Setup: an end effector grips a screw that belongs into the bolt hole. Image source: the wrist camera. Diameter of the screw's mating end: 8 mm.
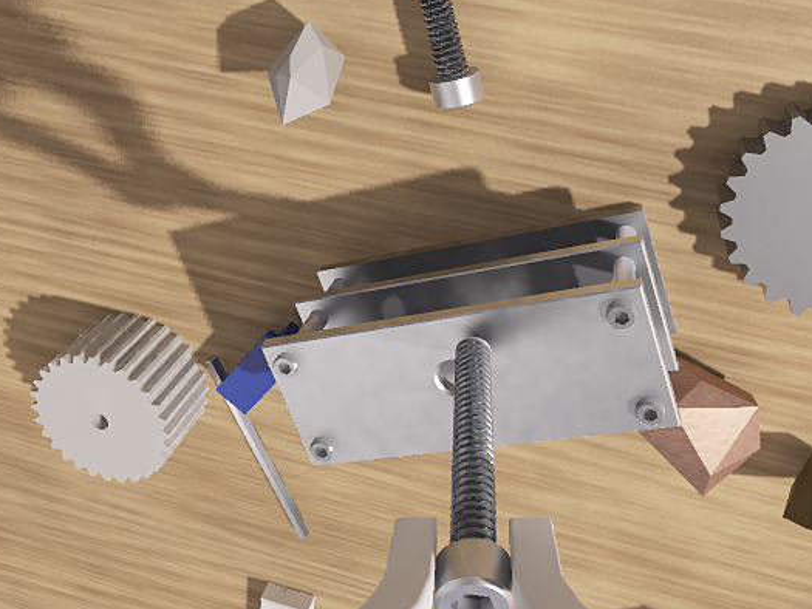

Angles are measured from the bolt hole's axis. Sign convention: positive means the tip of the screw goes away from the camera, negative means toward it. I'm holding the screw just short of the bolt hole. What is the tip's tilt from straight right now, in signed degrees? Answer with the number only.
-2
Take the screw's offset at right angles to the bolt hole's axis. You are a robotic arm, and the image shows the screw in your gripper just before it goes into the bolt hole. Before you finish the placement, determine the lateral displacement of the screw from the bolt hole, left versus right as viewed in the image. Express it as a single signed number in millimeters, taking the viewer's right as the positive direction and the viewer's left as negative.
+1.5 mm
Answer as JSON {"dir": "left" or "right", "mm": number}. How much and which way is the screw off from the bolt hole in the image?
{"dir": "right", "mm": 1.5}
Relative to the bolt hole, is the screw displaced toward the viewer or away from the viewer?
Toward the viewer
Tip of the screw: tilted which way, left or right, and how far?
13° to the left
